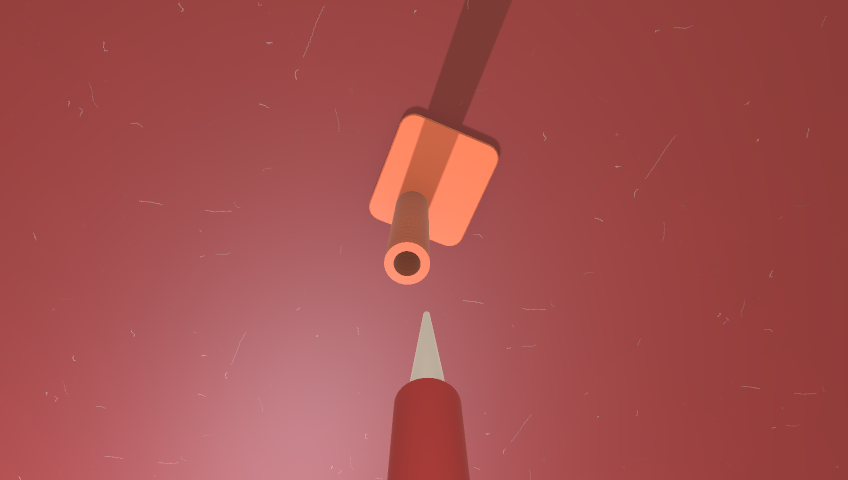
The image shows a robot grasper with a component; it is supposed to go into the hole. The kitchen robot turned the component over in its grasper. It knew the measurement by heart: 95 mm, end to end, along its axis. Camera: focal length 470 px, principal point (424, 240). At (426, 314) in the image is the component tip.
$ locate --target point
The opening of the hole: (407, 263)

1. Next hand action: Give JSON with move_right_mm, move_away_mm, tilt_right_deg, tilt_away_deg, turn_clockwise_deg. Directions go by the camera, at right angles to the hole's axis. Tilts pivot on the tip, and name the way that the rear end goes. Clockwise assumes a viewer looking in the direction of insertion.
{"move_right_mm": -7.3, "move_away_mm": 0.9, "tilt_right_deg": 0, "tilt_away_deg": 0, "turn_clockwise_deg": 0}

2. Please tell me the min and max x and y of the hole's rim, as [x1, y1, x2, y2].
[393, 251, 420, 276]

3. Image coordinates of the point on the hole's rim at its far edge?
(406, 276)

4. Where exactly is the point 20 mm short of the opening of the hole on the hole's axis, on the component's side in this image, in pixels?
(405, 286)

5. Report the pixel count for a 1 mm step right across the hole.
2.6

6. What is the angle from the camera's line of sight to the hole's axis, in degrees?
23°

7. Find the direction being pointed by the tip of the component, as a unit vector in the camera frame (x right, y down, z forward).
[0.00, -0.34, 0.94]

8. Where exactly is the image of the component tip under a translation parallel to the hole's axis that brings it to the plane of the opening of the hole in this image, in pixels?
(426, 262)

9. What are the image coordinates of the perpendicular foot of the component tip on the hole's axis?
(402, 315)

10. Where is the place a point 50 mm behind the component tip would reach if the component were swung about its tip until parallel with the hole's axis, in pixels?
(427, 433)
